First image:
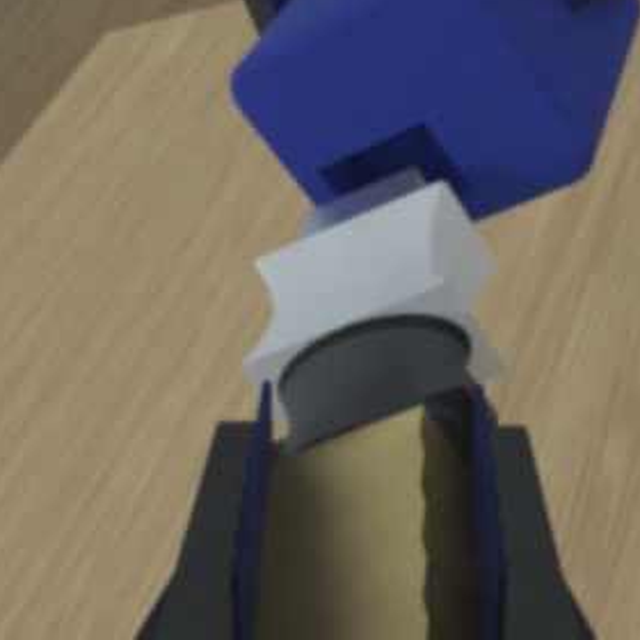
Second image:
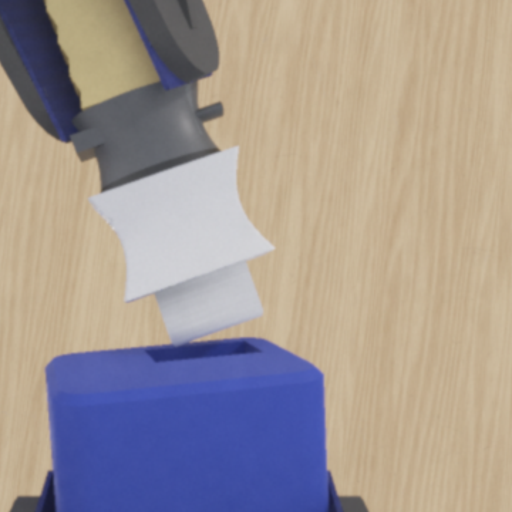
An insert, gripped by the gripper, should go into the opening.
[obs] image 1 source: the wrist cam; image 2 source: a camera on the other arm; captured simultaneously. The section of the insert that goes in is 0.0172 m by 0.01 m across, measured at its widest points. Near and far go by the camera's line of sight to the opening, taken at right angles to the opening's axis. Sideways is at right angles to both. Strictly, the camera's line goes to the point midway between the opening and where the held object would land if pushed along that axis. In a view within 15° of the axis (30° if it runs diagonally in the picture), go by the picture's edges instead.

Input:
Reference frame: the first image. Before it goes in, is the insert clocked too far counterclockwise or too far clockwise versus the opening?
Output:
clockwise
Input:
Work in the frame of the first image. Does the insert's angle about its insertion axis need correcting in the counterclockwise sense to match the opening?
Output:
Yes.
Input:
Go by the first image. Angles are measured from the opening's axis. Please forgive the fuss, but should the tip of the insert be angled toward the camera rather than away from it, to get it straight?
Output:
Yes
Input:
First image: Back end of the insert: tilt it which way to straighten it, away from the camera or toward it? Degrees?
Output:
Away from the camera, 7°
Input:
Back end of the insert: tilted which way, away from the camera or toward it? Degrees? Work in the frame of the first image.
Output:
Toward the camera, 7°
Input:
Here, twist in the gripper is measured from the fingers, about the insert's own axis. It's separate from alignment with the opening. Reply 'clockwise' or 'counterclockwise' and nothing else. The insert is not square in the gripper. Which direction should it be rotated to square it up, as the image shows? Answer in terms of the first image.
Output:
clockwise
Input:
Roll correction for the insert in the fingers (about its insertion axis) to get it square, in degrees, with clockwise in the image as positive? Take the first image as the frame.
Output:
29°
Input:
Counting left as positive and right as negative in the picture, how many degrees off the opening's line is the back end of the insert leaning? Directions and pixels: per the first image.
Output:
-17°
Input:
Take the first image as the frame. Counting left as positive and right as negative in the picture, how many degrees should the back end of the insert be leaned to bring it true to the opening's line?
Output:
17°
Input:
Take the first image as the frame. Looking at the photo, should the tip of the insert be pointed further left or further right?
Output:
It should be pointed further right.
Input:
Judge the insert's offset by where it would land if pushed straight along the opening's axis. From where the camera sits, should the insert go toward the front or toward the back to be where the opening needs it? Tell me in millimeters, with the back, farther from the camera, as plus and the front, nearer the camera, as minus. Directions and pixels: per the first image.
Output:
-4 mm
